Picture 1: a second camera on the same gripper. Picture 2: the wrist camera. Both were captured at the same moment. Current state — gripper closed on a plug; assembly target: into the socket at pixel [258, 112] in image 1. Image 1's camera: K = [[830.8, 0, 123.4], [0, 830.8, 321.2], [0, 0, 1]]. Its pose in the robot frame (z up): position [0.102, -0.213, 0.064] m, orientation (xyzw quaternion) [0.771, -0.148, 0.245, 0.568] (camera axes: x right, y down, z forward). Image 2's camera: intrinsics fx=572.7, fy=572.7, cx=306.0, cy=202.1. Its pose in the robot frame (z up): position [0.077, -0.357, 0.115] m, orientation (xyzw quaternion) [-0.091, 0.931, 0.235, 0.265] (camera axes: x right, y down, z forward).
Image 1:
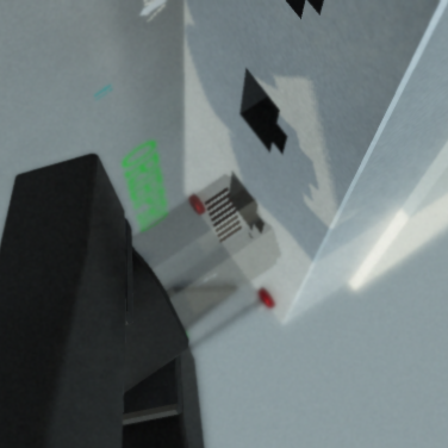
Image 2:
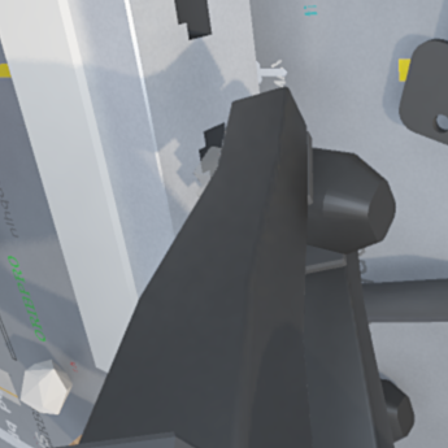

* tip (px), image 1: x=252, y=218
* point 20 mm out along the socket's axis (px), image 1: x=128, y=196
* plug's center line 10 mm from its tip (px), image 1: x=186, y=263
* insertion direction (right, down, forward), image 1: [0.83, -0.55, 0.07]
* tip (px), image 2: x=215, y=178
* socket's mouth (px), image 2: x=218, y=152
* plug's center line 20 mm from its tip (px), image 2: x=299, y=195
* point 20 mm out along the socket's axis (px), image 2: x=294, y=164
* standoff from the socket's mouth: 9.0 mm
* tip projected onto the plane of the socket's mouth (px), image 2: x=181, y=172
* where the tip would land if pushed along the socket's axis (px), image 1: x=312, y=179
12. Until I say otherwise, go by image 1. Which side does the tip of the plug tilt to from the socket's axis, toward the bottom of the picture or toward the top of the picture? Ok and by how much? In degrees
1 degree up
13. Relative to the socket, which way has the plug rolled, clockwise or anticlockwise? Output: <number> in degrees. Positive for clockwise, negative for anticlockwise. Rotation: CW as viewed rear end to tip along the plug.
-30
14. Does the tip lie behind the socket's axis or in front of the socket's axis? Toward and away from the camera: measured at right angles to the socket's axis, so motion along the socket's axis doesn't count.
in front
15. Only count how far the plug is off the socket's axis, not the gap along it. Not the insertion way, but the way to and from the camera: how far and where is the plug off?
3.7 mm too close to the camera
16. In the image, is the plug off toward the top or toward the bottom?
Bottom
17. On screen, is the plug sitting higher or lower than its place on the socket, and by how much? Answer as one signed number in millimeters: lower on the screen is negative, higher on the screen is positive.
-10.8 mm
